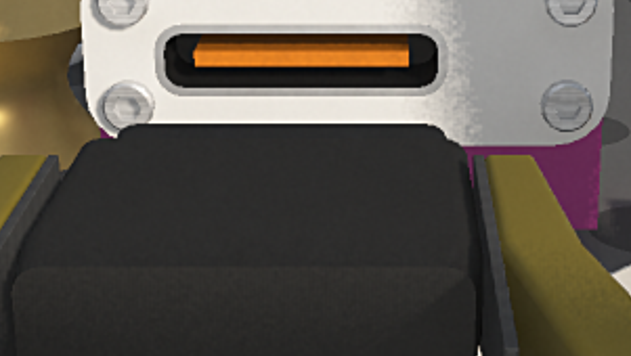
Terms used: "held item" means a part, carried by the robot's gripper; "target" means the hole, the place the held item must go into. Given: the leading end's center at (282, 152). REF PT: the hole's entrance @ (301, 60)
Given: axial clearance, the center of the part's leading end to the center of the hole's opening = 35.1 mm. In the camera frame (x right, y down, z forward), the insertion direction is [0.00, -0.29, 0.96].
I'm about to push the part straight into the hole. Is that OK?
Yes. It's lined up and straight, so push it straight in.
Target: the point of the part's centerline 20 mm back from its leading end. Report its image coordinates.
(266, 228)
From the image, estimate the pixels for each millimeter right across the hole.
8.0
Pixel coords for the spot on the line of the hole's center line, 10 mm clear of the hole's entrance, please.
(296, 83)
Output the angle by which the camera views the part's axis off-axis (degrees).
20
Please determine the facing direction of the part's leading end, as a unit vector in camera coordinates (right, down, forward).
[0.00, -0.29, 0.96]
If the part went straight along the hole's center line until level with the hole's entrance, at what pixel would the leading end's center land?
(301, 60)
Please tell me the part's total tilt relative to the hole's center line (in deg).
0
